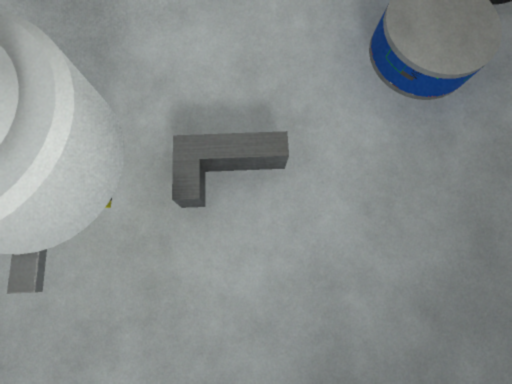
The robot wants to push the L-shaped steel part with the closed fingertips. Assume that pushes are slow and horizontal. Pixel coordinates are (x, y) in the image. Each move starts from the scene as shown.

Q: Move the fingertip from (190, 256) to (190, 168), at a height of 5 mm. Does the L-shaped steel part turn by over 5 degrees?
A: Yes.

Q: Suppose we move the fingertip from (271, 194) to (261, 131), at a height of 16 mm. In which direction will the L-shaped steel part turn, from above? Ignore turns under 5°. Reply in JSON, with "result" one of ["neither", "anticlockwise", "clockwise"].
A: {"result": "anticlockwise"}

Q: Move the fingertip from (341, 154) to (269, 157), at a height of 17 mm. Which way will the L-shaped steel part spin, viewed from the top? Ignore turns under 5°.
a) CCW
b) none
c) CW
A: b

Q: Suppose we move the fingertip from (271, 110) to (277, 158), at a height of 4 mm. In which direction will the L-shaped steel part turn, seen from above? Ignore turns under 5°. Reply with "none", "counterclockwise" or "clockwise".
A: clockwise

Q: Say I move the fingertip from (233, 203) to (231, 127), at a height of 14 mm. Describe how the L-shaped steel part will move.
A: It slides, and turns counterclockwise by about 40° (seen from above).

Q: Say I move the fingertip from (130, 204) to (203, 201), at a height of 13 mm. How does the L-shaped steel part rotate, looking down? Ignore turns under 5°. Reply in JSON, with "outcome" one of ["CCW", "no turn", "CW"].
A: {"outcome": "CCW"}

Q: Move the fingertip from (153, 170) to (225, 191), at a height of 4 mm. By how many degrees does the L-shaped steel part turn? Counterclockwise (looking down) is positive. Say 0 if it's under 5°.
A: 19
